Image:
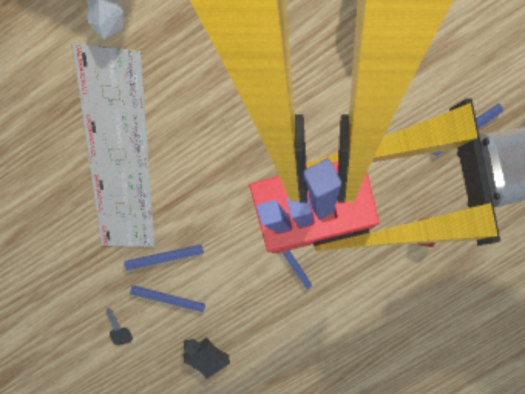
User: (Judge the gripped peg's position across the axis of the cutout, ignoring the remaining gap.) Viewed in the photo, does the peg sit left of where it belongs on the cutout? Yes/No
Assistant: Yes

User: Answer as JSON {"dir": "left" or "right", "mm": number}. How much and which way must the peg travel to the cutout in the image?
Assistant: {"dir": "right", "mm": 2.5}

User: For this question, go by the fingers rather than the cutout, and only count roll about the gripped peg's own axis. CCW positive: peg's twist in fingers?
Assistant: +27°

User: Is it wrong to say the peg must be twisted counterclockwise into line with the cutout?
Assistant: Yes

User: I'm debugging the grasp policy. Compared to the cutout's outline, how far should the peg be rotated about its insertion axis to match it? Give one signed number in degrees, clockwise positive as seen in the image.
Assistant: 13°

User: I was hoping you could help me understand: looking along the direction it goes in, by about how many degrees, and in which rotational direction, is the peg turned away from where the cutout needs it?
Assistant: 13° counterclockwise
